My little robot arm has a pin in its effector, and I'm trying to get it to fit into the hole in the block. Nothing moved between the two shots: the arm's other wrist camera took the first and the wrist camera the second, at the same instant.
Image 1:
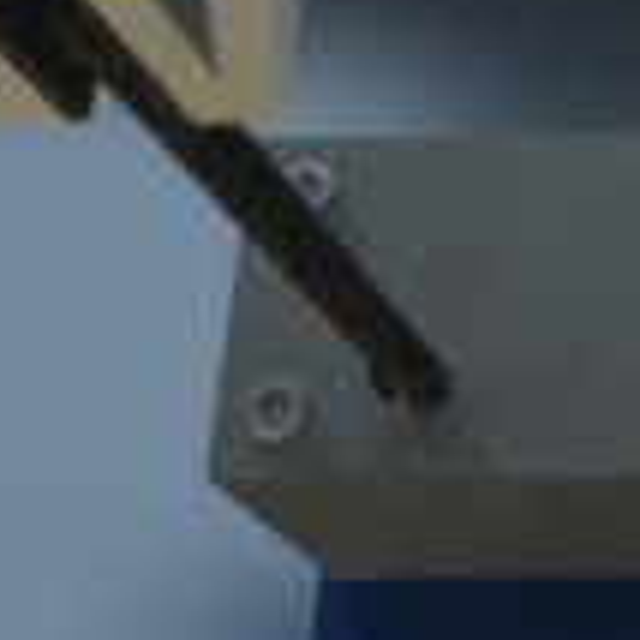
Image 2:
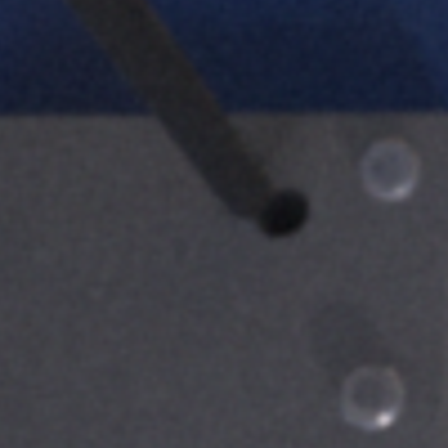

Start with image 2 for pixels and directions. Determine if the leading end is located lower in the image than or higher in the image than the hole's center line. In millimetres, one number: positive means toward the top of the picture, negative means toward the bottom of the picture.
1.3

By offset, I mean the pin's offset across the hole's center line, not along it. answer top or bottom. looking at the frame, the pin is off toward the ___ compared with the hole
top

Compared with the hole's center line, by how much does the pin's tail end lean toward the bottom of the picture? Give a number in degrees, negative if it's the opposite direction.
-2

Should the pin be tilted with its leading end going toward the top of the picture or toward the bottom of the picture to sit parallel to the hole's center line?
Up

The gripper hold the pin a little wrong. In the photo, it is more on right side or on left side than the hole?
Left side

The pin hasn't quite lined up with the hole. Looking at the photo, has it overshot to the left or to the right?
It has overshot to the left.
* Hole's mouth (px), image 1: (395, 373)
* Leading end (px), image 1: (427, 387)
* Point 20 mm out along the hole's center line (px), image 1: (322, 285)
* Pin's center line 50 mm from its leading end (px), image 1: (210, 143)
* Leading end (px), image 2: (249, 196)
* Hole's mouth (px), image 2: (281, 211)
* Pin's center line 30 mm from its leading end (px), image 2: (143, 50)
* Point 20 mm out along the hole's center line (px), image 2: (217, 128)
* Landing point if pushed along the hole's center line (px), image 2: (249, 197)
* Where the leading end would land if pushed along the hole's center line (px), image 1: (428, 387)
